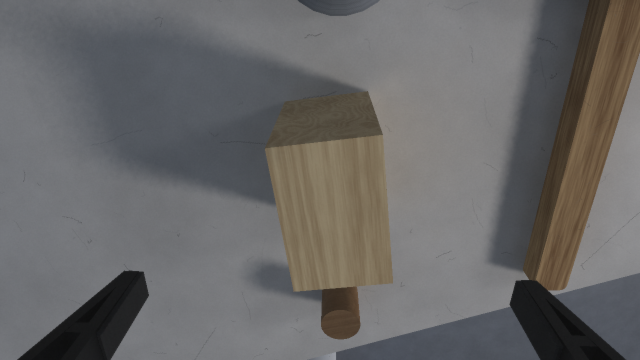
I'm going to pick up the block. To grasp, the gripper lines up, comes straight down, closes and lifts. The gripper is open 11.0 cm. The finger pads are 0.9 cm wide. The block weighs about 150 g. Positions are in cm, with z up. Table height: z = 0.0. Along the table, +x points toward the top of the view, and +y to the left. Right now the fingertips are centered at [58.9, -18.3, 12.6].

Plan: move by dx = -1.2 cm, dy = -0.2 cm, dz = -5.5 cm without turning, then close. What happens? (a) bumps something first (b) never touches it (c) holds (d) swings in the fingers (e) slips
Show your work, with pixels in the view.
Open fingertips: [208, 222] and [459, 227]
Their height above the table: 7.0 cm
Way in: clear.
The fingers overlap it by 0.3 cm from their tips.
Width at the pads: 4.7 cm
Once gripped, the pads press on it about 5° from head-on.
Weight: about 150 g
Center of mass: [333, 183], 0.4 cm horizontally from the middle of where it's gripped
The pads can hold that.
Answer: c

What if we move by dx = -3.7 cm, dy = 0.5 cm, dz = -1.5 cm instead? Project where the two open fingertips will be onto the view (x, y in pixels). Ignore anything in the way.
[168, 334] and [461, 342]

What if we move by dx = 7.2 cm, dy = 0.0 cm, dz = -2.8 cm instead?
[141, 23] and [524, 27]

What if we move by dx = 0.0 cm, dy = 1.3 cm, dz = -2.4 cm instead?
[140, 238] and [448, 245]

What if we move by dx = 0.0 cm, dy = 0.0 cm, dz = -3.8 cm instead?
[187, 219] and [472, 225]

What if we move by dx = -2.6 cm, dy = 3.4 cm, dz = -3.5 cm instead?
[111, 275] and [378, 282]

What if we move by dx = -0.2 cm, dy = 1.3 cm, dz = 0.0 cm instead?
[105, 287] and [466, 296]
